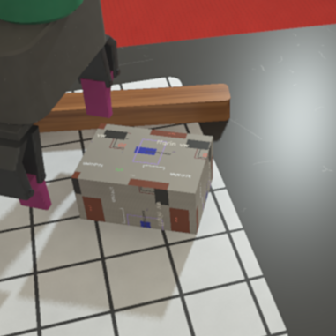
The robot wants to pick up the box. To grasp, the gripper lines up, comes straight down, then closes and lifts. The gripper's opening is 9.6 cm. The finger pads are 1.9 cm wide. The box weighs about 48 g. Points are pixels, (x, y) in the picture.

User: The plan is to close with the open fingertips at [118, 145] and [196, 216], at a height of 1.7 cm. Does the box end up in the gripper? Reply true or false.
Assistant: false
